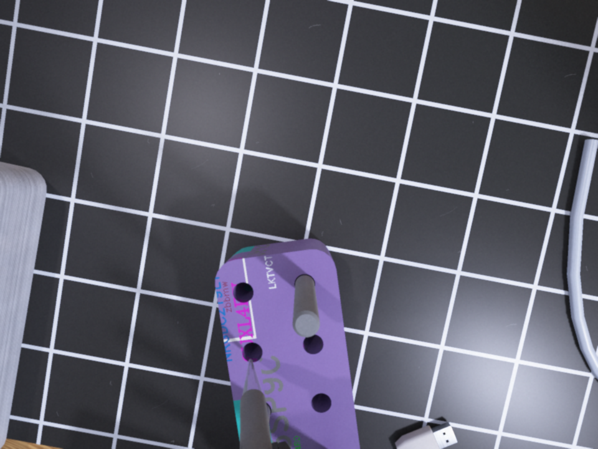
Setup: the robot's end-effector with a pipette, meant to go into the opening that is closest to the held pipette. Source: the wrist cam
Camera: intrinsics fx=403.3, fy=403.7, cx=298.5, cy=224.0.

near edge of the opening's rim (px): (255, 342)
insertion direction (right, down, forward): [0.01, -0.08, 1.00]
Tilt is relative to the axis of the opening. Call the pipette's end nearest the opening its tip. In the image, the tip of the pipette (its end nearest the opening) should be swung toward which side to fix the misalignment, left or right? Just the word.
right
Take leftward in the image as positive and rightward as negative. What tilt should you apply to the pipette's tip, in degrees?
-7°
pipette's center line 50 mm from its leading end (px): (253, 406)
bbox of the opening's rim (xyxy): [242, 342, 262, 362]
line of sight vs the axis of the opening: 23°
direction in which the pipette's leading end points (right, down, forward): [-0.14, -0.01, 0.99]
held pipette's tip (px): (250, 360)
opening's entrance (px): (252, 352)
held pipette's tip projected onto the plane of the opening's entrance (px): (252, 354)
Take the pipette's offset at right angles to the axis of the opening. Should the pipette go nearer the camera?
Yes
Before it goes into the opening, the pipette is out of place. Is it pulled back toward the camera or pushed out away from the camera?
Pushed out
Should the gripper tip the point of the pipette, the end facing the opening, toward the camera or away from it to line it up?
Toward the camera
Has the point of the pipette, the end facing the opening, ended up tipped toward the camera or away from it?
Away from it
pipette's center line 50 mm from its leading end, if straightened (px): (233, 417)
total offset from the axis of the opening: 1 mm
